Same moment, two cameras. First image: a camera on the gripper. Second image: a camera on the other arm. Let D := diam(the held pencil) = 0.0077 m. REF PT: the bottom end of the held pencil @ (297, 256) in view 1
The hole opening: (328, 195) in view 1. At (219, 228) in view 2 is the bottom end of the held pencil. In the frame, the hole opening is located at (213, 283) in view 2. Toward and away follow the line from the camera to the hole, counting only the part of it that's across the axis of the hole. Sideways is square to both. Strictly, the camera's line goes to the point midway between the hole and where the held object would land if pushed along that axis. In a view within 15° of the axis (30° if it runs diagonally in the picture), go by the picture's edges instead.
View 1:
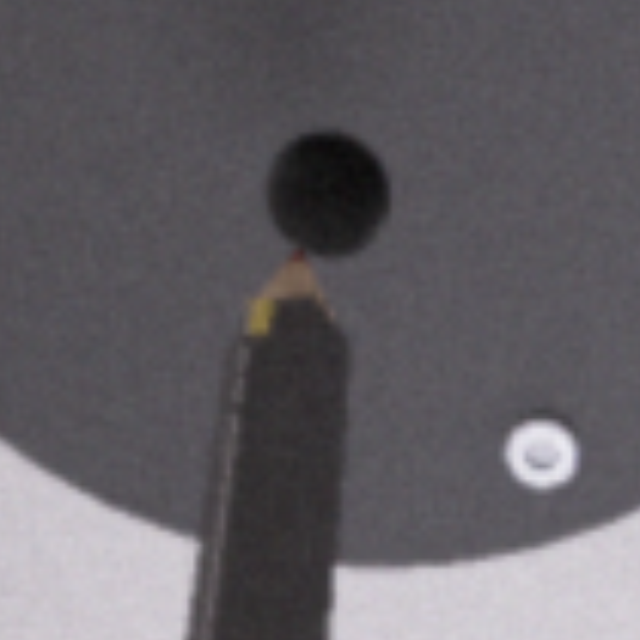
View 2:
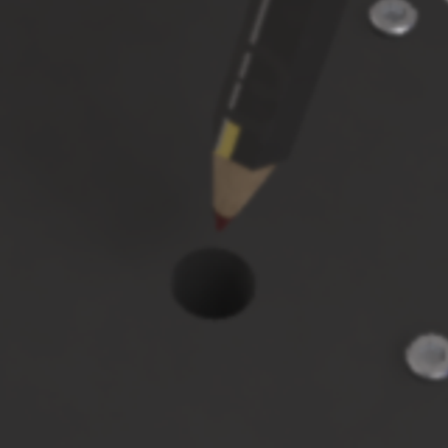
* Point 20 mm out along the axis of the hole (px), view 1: (259, 332)
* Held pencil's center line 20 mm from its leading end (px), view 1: (281, 410)
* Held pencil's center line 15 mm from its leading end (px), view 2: (256, 121)
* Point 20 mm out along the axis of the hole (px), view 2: (226, 158)
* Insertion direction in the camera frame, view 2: [-0.02, 0.48, 0.87]
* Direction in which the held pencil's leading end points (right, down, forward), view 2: [-0.18, 0.53, 0.83]
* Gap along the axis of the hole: 9.3 mm
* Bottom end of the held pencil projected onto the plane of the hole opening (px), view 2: (213, 283)
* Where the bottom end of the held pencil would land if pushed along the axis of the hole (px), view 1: (328, 195)

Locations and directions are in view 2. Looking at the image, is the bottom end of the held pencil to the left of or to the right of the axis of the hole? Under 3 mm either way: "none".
none

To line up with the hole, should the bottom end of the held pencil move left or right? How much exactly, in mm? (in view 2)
0.0 mm

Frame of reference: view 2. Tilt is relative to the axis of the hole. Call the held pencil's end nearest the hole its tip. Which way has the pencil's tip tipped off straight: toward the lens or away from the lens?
Toward the lens, by 5°.

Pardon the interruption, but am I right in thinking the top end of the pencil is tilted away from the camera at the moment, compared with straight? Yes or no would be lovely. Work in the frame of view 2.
Yes
